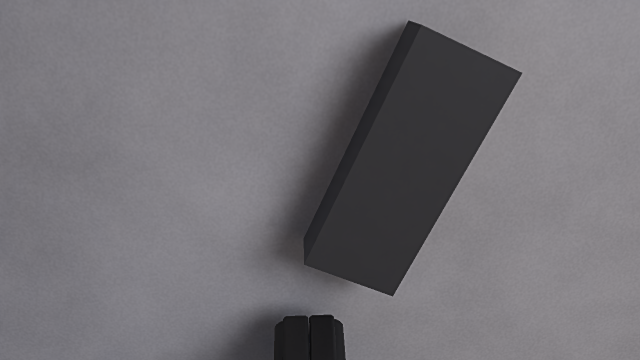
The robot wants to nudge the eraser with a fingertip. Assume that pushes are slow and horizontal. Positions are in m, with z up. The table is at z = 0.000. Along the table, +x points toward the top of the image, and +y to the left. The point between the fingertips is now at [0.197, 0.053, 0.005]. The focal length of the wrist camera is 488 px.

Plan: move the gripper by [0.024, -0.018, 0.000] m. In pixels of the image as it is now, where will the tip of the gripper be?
[381, 249]

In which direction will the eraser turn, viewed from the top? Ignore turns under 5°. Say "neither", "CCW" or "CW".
CCW
